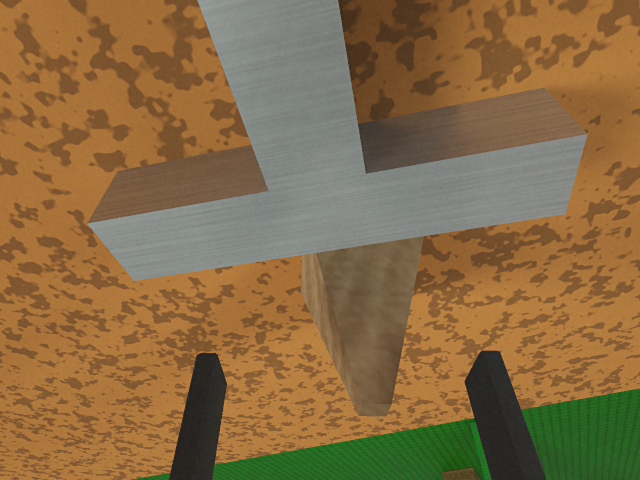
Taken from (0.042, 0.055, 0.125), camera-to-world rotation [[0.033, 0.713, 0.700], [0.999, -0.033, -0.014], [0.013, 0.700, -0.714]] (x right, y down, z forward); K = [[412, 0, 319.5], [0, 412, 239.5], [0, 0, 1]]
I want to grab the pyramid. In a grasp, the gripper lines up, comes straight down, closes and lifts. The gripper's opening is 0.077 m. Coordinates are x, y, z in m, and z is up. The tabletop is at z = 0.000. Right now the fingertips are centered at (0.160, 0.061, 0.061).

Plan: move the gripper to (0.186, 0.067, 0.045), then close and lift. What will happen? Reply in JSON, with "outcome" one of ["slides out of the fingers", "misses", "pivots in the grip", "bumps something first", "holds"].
{"outcome": "holds"}
